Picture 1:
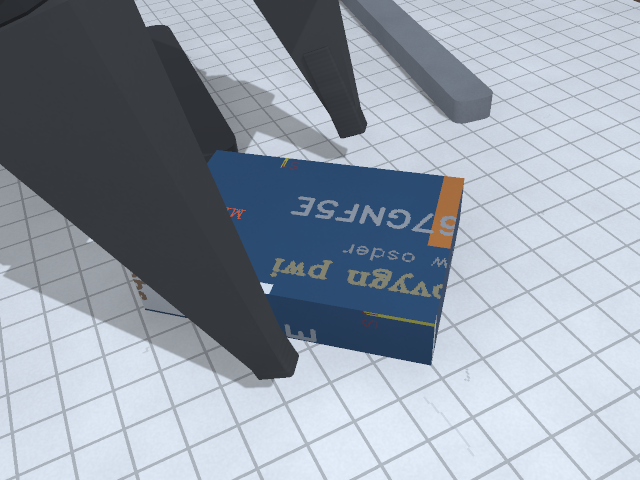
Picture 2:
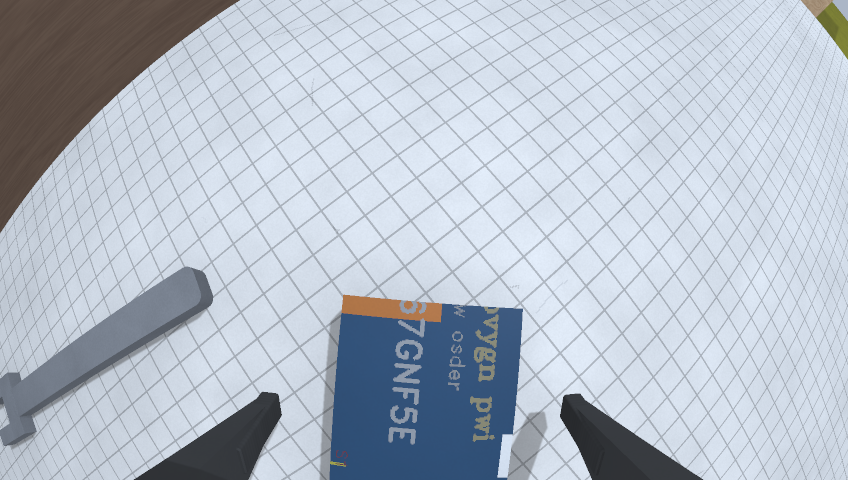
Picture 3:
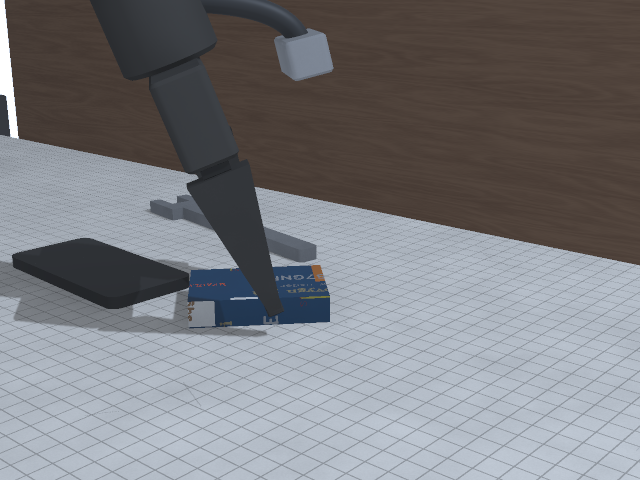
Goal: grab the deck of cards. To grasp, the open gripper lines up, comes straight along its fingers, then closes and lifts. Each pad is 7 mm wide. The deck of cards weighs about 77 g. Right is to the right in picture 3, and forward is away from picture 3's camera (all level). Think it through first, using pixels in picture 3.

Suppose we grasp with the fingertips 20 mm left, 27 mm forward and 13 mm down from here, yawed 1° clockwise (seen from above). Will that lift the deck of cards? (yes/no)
Open fingertips: (234, 266) and (245, 315)
Their height above the table: 3 mm
Way in: a finger hits the deck of cards at (229, 298).
Answer: no
